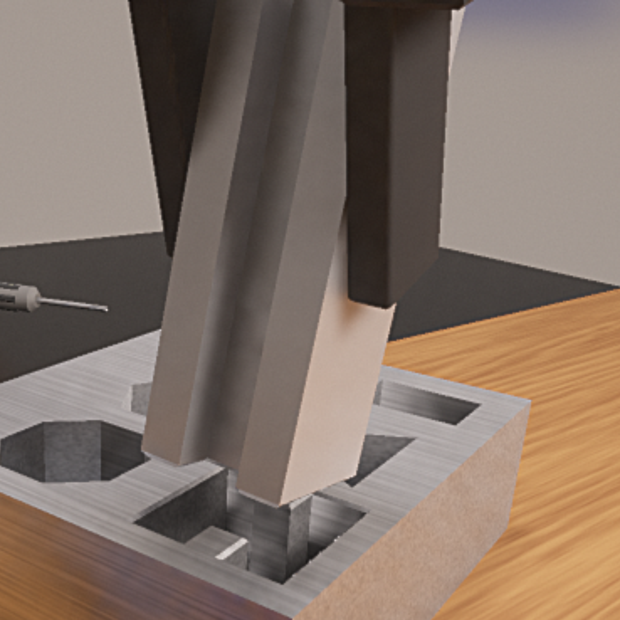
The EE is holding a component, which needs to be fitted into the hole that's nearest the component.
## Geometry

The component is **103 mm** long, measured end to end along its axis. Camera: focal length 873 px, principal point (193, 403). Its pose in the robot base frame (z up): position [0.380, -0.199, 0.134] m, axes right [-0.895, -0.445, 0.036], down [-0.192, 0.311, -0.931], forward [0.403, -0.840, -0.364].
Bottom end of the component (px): (249, 468)
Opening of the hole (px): (251, 514)
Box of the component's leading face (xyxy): [150, 438, 345, 504]
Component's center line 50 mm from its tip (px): (298, 228)
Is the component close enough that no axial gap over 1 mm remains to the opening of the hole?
No
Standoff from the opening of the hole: 12 mm
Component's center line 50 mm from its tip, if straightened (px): (265, 228)
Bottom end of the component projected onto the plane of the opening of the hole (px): (246, 519)
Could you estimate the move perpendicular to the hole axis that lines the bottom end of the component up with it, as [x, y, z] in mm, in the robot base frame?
[-0.2, -2.3, 0.0]
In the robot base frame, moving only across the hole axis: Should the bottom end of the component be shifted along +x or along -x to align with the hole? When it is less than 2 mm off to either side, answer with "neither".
neither
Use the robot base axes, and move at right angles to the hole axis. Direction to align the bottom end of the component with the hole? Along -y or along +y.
-y
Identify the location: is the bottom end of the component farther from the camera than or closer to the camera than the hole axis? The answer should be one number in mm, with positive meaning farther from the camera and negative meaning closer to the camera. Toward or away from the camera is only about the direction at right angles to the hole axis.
-2
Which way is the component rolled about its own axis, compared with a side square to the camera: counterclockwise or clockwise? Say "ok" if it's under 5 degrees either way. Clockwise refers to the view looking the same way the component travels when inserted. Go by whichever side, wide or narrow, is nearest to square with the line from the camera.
Clockwise
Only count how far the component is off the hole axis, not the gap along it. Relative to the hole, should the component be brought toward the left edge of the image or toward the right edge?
It should be brought toward the right edge.
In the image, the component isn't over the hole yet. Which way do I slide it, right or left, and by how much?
Right, 1 mm
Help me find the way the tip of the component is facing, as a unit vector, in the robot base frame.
[0.07, 0.17, -0.98]
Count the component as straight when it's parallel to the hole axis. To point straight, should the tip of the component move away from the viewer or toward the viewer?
away
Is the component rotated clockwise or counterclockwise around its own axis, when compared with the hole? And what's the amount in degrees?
0.0 degrees
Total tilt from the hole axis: 10.6 degrees
